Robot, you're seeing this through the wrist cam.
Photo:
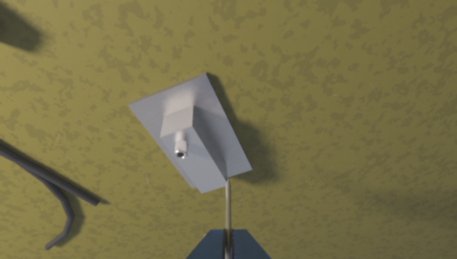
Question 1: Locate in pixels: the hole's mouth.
[180, 155]

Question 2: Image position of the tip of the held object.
[228, 178]

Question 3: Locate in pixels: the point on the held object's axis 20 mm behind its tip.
[228, 208]

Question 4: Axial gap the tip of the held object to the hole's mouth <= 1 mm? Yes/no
no

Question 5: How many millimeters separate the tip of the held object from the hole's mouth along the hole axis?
4 mm

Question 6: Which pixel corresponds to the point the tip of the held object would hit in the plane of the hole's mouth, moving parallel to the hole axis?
[227, 174]

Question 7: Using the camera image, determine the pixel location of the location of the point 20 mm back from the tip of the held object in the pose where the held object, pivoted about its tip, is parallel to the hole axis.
[231, 205]

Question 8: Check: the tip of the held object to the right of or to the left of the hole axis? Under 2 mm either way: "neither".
right

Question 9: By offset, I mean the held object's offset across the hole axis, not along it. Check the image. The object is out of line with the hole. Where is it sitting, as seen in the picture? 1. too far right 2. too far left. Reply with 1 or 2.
1

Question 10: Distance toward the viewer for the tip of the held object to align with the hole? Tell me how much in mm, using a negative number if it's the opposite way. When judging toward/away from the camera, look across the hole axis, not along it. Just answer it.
18

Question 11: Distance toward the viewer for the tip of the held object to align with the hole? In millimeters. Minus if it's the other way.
18

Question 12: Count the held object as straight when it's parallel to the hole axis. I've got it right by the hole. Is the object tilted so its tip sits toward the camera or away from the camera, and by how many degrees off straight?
Tip toward the camera, 9°

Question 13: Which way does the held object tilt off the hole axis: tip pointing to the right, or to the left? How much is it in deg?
4 deg right

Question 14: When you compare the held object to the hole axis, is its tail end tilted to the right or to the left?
left

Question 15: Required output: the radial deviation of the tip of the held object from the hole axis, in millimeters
34
